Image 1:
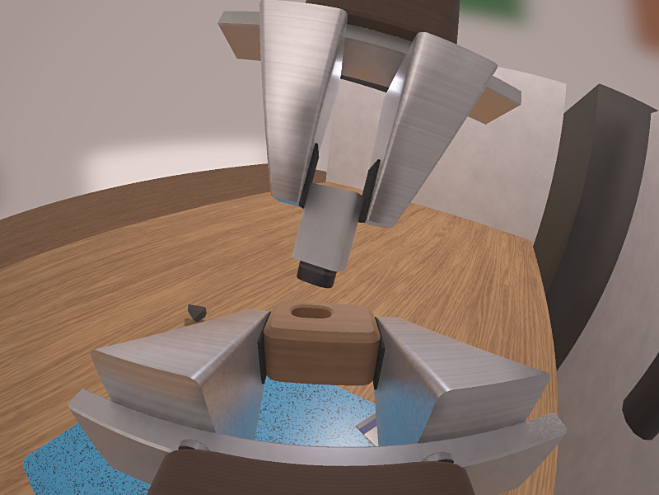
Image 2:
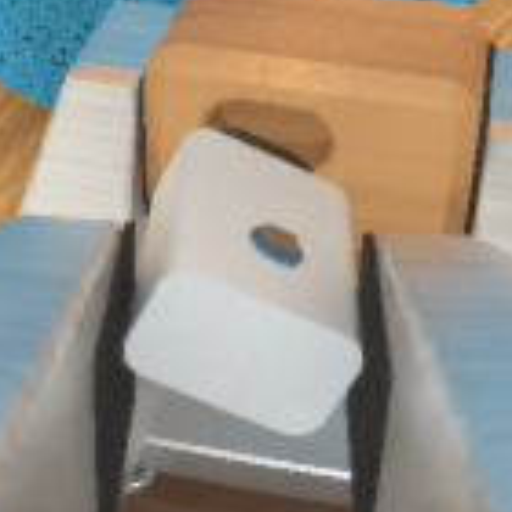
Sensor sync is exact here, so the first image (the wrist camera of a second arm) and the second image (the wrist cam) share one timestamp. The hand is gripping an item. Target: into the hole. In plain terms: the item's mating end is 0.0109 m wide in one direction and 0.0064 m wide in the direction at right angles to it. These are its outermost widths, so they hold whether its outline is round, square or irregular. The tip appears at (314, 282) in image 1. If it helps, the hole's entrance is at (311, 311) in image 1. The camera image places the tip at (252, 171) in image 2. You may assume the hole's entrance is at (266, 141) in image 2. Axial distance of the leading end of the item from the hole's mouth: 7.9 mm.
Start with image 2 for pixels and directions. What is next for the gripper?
Tilt the item's rear end 8.4° left and 11.1° away from the camera, pivoting on its tip. Roll it 24.5° counterclockwise, as seen from its rear end. Shift the item 2.3 mm away from the camera. Then slide it straight in.

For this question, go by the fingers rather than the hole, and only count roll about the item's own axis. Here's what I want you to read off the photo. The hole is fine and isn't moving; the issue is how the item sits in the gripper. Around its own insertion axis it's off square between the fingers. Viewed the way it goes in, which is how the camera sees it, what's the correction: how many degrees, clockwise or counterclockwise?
24.5 degrees counterclockwise
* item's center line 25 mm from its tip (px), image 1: (336, 193)
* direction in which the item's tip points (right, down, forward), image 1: [-0.24, 0.97, 0.09]
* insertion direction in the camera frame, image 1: [-0.05, 0.97, 0.24]
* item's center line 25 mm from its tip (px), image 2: (243, 348)
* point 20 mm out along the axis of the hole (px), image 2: (210, 284)
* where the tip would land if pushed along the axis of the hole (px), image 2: (272, 120)
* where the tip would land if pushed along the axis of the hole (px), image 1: (313, 307)
